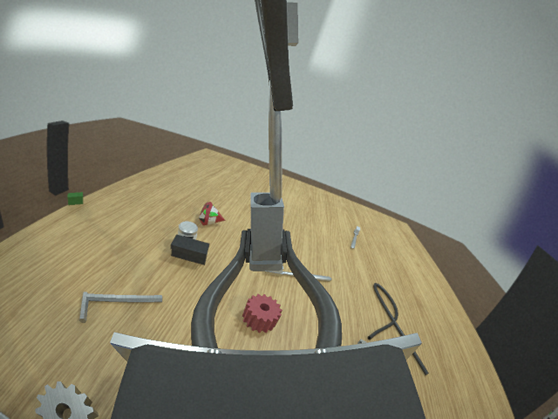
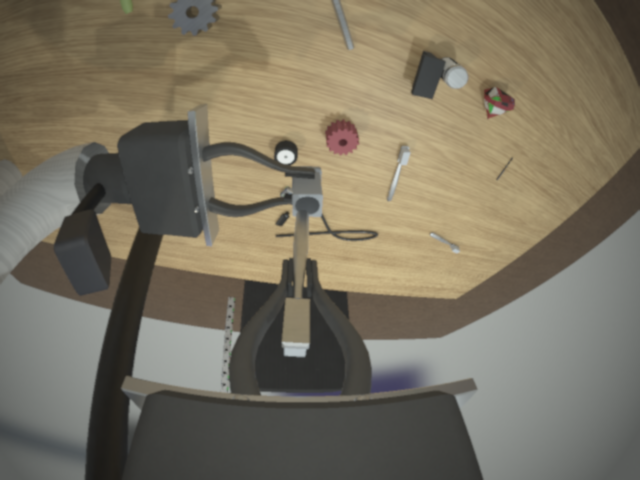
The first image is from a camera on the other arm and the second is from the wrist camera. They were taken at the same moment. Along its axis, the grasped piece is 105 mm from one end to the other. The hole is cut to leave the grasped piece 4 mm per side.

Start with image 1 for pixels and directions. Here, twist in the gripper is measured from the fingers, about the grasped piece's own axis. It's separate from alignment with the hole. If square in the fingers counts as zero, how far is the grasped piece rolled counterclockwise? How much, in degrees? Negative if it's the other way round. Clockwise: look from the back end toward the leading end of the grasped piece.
-1.5

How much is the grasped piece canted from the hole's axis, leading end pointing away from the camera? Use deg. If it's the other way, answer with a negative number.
2.3

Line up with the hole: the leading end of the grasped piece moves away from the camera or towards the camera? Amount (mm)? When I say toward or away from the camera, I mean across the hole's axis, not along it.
2.7 mm away

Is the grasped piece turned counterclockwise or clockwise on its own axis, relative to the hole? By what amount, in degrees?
2.2° clockwise
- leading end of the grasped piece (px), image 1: (276, 200)
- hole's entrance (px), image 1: (266, 199)
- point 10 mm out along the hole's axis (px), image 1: (266, 182)
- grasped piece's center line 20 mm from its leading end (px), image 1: (275, 166)
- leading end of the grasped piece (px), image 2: (302, 212)
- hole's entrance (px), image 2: (307, 205)
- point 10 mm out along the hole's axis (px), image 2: (307, 214)
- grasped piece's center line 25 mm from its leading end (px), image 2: (301, 233)
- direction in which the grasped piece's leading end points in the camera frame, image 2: [0.00, -0.59, 0.80]
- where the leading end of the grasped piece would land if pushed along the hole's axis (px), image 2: (302, 212)
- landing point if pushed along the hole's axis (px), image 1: (276, 201)
